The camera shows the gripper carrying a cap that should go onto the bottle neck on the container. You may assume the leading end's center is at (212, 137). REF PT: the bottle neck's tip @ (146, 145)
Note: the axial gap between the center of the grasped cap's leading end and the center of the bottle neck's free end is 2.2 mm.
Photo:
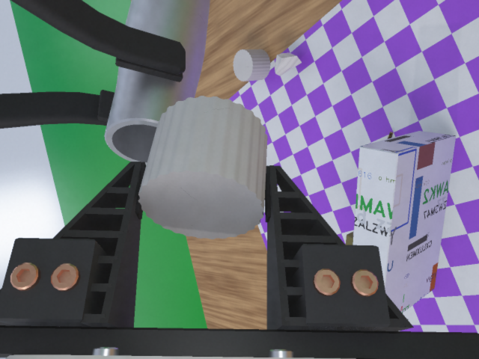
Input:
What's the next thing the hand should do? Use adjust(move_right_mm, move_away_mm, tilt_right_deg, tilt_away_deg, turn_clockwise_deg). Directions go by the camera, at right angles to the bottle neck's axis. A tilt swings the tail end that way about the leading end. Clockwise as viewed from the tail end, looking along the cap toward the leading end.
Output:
adjust(-19.3, 12.1, 4, 6, 0)
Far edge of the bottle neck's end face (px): (146, 165)
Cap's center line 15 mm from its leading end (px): (206, 178)
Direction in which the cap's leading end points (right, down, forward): [0.08, -0.80, 0.60]
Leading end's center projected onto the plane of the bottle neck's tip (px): (212, 131)
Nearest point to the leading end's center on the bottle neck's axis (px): (145, 150)
